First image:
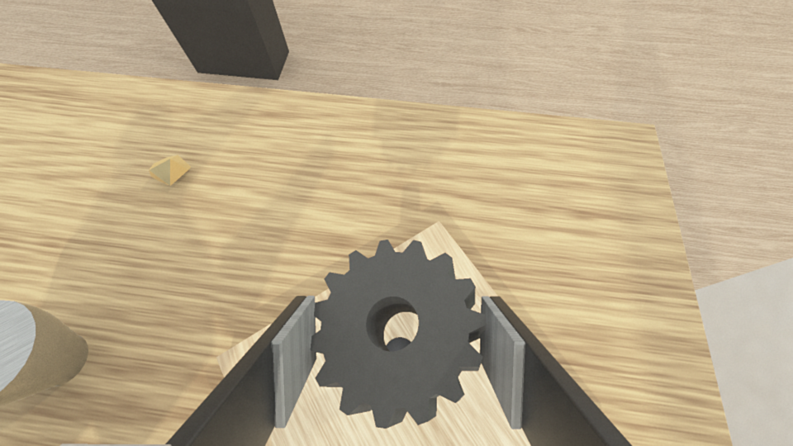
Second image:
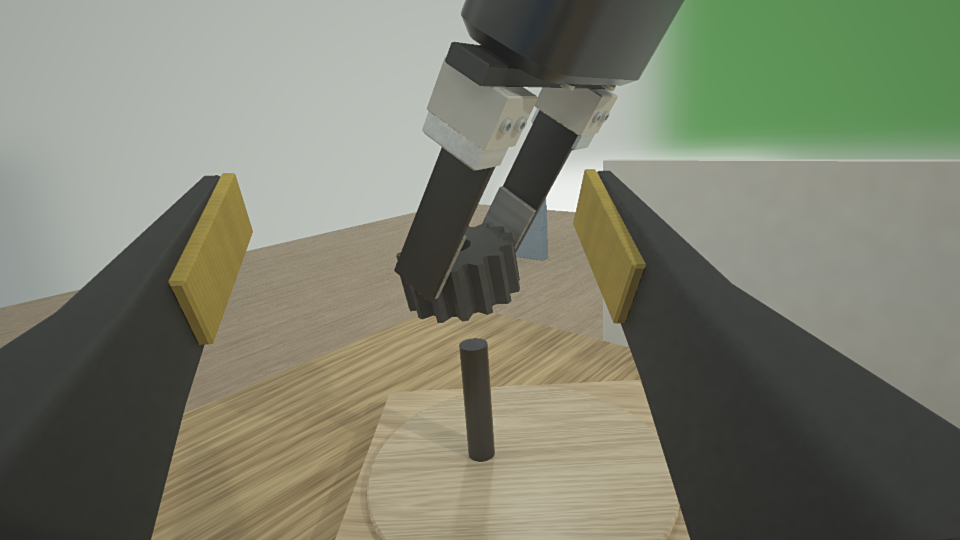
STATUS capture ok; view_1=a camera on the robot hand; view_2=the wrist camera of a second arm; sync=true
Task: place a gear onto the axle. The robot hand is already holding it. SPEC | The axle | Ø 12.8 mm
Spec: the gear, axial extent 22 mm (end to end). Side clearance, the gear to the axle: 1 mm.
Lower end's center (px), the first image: [405, 334]
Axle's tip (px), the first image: [400, 354]
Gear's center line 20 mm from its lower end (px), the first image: [393, 324]
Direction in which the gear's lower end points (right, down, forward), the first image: [0.20, 0.43, 0.88]
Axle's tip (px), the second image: [473, 344]
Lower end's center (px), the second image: [464, 291]
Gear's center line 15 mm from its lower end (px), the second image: [457, 261]
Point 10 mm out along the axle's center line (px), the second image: [471, 323]
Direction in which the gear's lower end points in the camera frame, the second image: [0.17, 0.89, 0.43]
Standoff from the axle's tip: 23.6 mm
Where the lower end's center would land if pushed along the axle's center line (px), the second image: [468, 340]
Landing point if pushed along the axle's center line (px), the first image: [404, 342]

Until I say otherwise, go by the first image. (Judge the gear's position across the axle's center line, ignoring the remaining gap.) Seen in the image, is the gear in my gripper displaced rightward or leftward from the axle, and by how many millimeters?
Rightward, 1.7 mm

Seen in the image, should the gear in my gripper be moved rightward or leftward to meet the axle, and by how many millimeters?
Leftward, 1.7 mm

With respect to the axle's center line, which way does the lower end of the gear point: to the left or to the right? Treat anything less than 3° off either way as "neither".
Right

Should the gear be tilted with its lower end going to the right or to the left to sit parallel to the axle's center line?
Left

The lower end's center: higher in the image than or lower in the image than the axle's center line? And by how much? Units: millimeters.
Higher, 4.2 mm

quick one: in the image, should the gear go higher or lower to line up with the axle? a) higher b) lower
b
